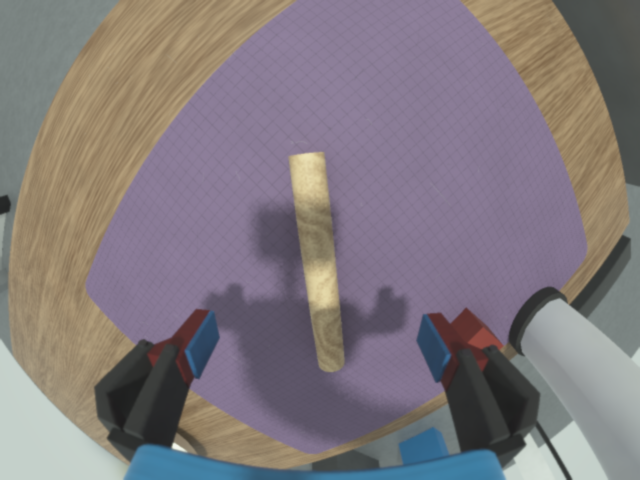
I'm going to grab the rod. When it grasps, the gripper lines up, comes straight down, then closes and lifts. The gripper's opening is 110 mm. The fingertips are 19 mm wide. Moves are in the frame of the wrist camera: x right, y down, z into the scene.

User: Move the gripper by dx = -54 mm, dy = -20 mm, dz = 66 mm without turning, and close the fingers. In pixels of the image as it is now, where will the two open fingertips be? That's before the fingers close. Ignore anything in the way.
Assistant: (187, 272) and (320, 277)

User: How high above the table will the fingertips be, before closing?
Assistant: 12 mm

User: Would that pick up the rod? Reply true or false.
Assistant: false

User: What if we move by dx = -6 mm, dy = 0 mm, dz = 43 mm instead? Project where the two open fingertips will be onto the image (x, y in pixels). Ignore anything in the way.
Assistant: (232, 305) and (389, 308)

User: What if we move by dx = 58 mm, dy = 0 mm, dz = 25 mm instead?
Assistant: (322, 315) and (479, 308)

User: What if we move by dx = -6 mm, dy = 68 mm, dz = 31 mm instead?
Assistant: (236, 395) and (386, 399)

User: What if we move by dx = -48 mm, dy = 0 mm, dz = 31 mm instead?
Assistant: (173, 304) and (329, 315)

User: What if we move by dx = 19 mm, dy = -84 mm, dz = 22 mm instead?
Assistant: (258, 177) and (434, 183)

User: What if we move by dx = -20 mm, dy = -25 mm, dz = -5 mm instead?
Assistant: (178, 278) and (387, 285)

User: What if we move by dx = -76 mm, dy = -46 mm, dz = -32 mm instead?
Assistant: (76, 240) and (261, 245)
